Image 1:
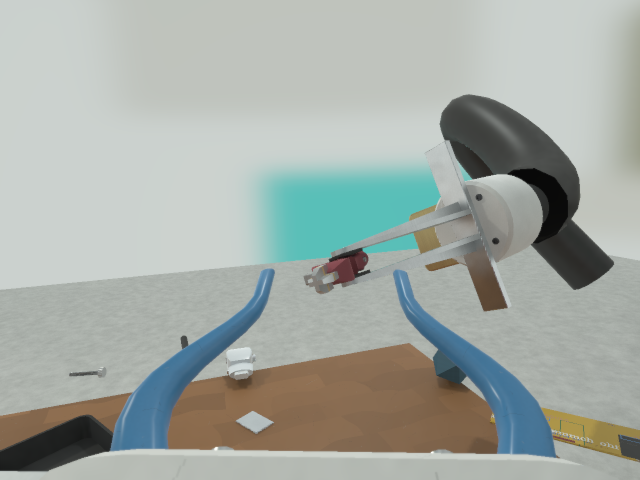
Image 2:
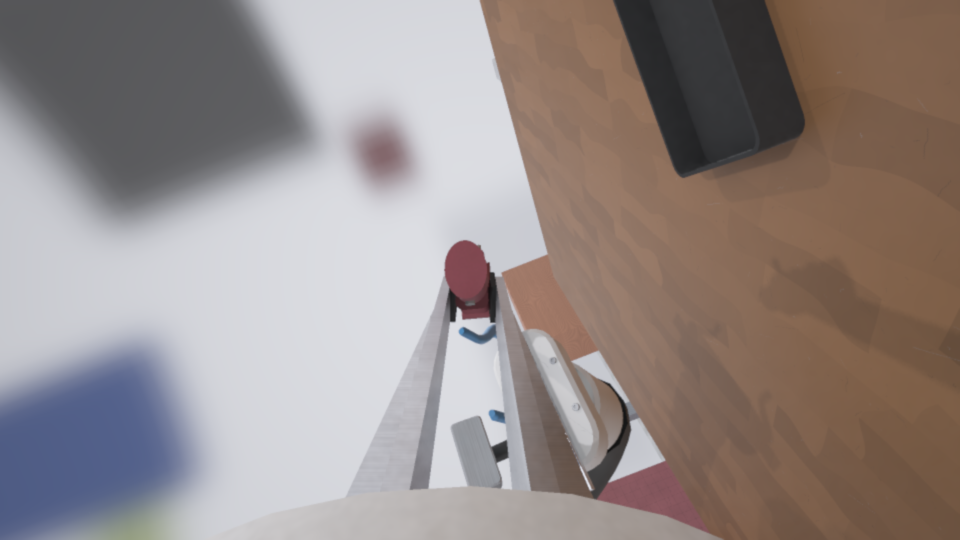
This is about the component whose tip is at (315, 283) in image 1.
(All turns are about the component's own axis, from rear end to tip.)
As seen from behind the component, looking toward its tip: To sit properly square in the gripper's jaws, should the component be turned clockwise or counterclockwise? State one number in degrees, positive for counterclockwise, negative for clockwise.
-5
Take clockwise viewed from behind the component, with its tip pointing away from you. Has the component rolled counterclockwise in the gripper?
Yes
